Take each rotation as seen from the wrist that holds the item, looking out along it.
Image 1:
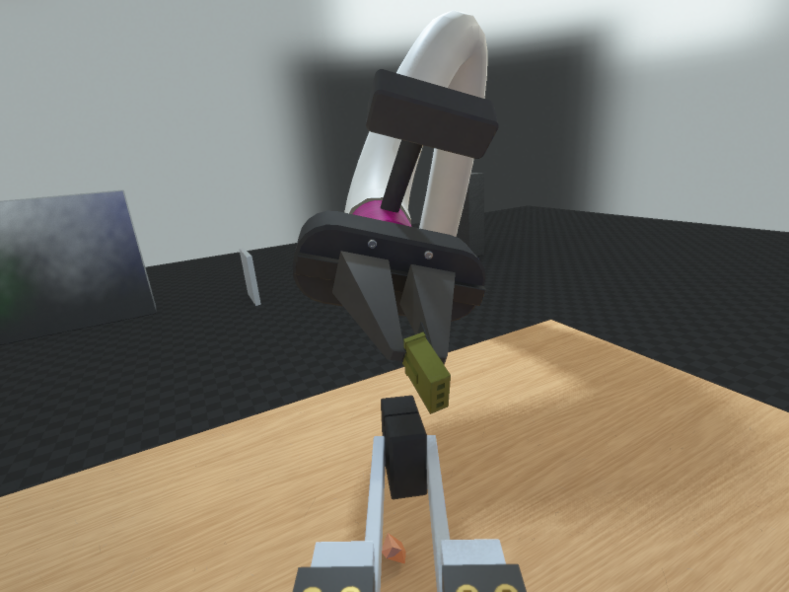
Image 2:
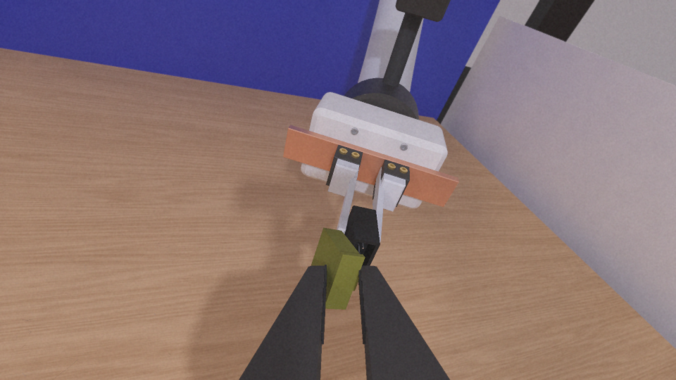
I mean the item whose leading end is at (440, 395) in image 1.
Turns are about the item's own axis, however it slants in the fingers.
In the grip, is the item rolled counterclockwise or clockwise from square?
clockwise
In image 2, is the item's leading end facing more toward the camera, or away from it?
away
